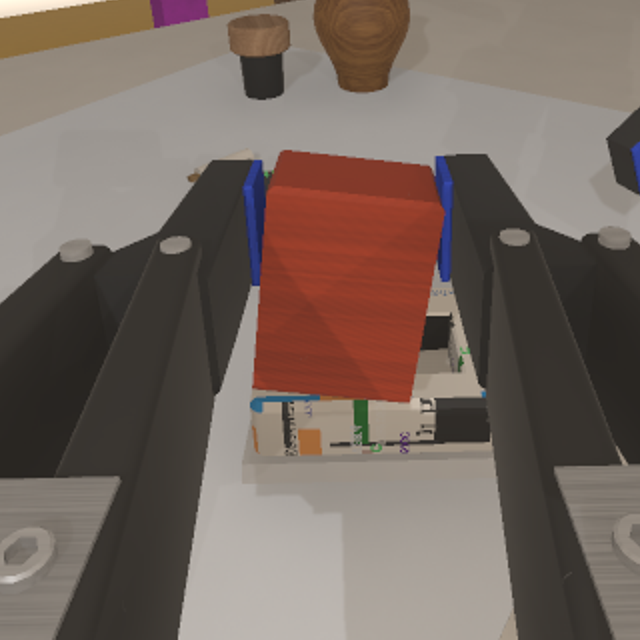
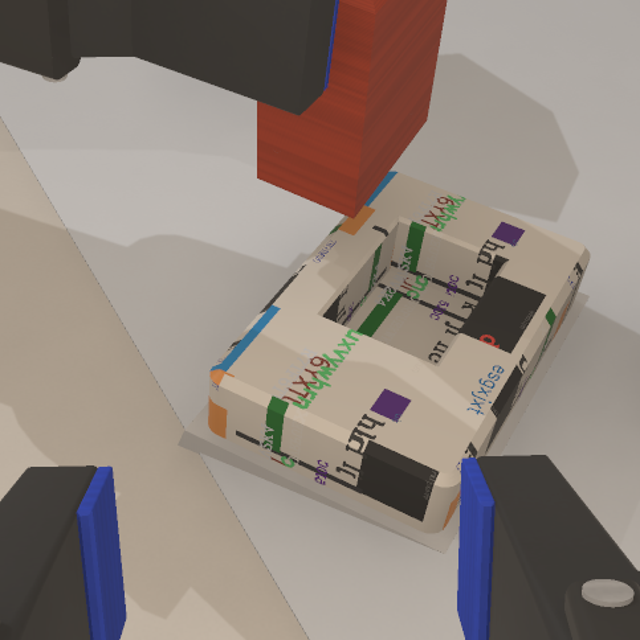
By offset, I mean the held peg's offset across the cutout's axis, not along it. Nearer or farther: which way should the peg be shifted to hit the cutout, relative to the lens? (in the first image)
Farther

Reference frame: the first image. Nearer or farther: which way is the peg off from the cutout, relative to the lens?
Nearer

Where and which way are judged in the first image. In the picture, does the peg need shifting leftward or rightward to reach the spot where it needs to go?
It needs shifting rightward.

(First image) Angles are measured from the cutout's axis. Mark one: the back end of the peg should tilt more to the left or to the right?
left

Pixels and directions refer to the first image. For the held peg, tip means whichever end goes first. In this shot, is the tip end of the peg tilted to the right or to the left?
It's tilted to the left.

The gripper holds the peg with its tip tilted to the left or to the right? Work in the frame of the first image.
The tip is tilted to the left.
